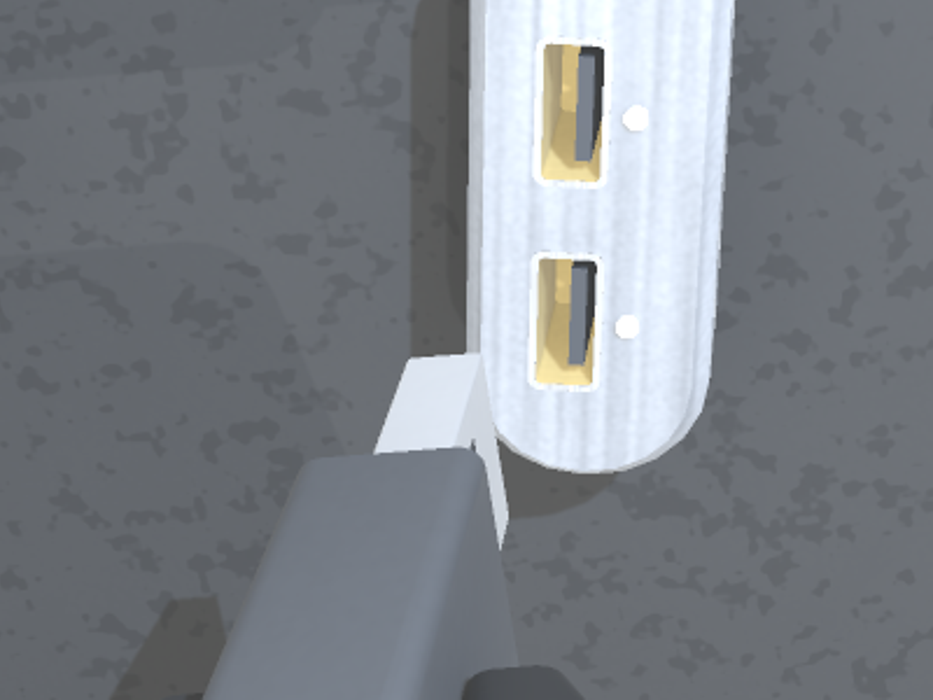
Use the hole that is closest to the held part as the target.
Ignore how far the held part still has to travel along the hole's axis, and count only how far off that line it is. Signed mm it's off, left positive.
1.2 mm
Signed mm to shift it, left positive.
-1.2 mm
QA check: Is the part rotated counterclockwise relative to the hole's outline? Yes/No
Yes
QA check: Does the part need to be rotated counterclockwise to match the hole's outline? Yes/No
No
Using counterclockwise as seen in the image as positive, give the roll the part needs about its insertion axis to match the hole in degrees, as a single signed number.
-9
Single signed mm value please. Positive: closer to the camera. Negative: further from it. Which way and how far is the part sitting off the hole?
-1.2
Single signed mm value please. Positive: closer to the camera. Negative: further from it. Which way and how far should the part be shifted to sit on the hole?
1.2
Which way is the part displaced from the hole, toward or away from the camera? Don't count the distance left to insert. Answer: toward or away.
away
